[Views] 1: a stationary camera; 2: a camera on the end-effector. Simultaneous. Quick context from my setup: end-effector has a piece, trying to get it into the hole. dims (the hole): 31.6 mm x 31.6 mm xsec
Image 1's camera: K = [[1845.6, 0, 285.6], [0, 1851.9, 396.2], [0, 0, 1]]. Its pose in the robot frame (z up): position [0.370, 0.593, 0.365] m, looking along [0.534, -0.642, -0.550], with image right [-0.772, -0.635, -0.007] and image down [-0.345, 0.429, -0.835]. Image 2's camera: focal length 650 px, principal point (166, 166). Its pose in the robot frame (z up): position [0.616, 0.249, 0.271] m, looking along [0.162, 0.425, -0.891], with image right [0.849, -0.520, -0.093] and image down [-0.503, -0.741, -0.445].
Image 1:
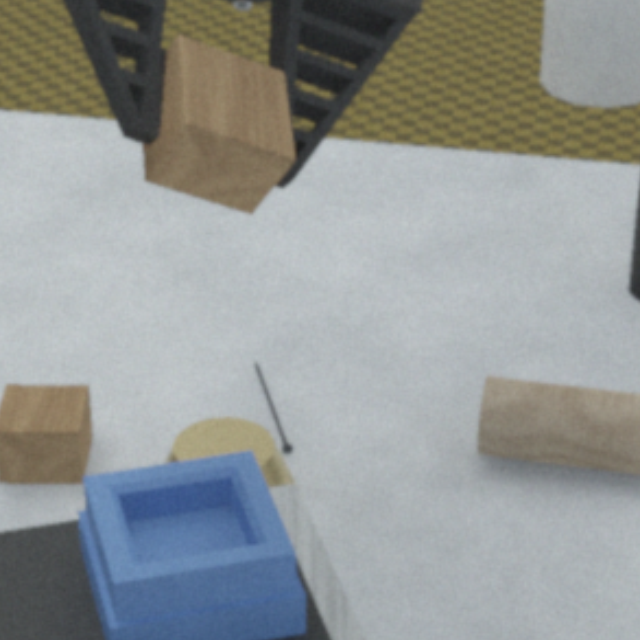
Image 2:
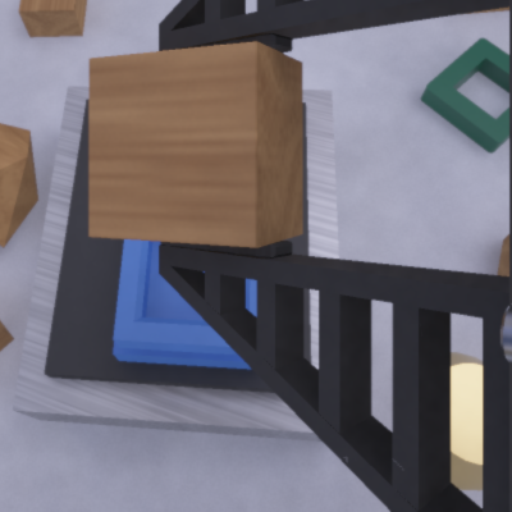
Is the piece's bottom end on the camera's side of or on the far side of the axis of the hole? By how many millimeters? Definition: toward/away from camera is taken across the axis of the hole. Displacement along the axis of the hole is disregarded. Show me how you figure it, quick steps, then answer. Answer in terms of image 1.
Image 1: bottom at (194, 154), hole at (186, 513)
Image 2: bottom at (224, 149), hole at (194, 269)
Let g be the gap along the axis, d the offset away from image 1's camera, and s the offset to the right in image 1
s ≈ 5.9 mm
In image 1 it looks 86.0 mm out along the axis: 0.8 g + 0.6 d = 86.0
In image 2 it looks 9.1 mm across the axis (right is positive): 0.91 d - 0.41 s = 9.1
Solving: g = 98.0 mm, d = 12.7 mm
So: Far side, 12.7 mm

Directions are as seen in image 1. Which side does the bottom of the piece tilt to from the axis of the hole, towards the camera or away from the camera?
Away

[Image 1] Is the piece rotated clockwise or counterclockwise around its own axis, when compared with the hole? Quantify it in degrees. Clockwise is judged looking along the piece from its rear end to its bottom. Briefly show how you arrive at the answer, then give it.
Across its bottom, its midline runs from (141, 137) to (246, 171)
Matched to the hole, that would run from (141, 140) to (246, 168)
So it's rolled about 4° clockwise
So: Clockwise, 4°

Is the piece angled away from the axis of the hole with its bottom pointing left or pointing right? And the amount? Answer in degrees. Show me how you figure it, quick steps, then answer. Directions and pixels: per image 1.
Bottom at (194, 154)
20 mm back along its center line: (234, 100)
If it were straight, that would be at (191, 77)
The difference has a component of 41.3 px right
At about 4.26 px/mm, that's 41.3 / 4.26 = 9.7 mm
Its rear end leans asin(9.7 / 20) = 29° that way, so its bottom points left
So: Left, 29°

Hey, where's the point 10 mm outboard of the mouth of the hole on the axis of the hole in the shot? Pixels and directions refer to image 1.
(184, 482)

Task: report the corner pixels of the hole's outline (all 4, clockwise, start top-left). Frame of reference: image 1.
(116, 488), (230, 470), (258, 539), (138, 559)

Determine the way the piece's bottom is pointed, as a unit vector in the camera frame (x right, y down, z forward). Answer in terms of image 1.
[-0.50, 0.55, 0.67]

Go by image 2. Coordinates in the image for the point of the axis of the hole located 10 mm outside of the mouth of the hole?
(192, 259)

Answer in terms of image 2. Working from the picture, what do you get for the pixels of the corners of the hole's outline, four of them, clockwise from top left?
(149, 221), (245, 224), (242, 321), (140, 315)

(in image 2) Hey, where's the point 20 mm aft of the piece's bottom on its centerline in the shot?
(170, 146)

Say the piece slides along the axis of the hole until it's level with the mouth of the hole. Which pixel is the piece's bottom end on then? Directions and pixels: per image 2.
(228, 296)

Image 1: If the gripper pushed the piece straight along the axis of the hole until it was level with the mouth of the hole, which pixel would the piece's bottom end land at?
(207, 484)
